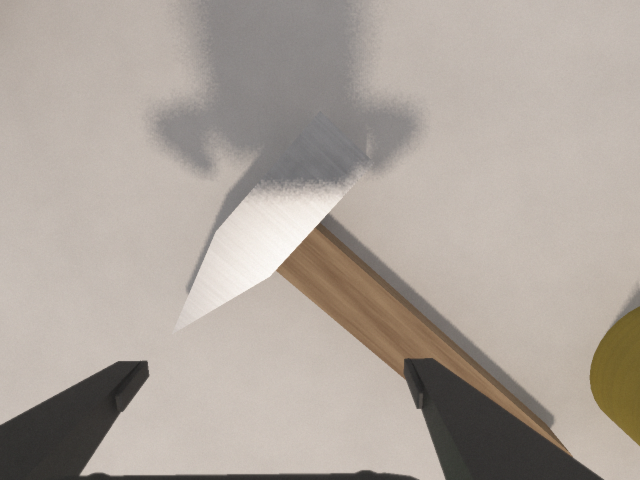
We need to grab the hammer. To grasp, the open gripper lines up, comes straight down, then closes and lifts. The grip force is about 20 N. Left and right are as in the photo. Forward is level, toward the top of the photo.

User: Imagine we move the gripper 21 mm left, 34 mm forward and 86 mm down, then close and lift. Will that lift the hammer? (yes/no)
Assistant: no

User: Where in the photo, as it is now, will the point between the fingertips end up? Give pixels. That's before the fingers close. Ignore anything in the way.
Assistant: (248, 196)

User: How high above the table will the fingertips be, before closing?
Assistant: 19 mm

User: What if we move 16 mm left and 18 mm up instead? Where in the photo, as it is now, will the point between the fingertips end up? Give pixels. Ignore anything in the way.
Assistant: (191, 413)

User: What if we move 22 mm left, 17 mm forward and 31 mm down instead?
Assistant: (217, 268)

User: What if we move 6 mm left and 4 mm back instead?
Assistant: (253, 380)

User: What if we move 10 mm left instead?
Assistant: (237, 366)
